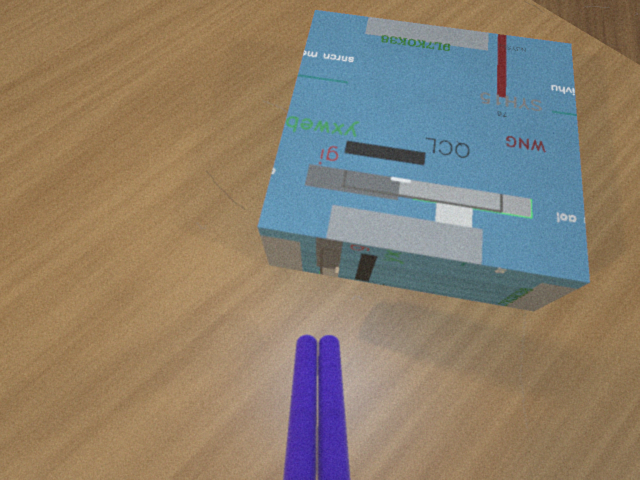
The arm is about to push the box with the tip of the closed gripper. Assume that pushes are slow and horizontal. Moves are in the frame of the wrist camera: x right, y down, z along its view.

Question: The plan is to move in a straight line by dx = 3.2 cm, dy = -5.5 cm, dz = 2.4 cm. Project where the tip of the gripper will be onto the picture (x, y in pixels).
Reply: (424, 148)

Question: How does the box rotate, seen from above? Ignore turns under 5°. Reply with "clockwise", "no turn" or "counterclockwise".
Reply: no turn
